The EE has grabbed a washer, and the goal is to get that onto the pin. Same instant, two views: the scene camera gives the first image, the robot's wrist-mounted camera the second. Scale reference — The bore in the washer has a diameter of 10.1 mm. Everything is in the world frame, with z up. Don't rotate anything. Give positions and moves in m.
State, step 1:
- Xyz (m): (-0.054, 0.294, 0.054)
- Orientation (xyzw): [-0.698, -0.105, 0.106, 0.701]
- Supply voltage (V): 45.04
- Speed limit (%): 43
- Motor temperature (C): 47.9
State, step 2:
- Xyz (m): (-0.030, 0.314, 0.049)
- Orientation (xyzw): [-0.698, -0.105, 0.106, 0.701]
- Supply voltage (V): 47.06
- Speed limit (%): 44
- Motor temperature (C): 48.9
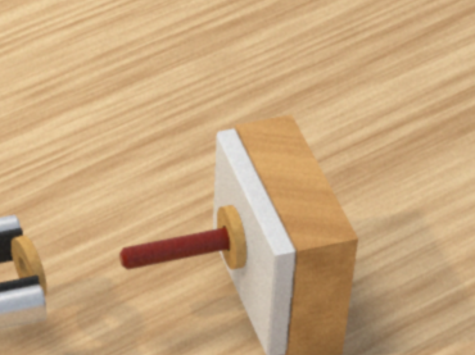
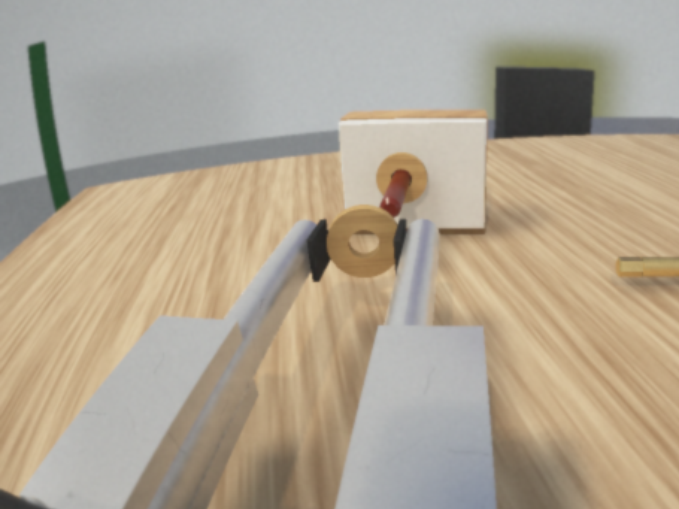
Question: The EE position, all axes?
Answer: (-0.030, 0.314, 0.049)
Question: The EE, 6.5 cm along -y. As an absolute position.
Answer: (-0.030, 0.249, 0.049)
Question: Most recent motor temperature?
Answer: 48.9 C
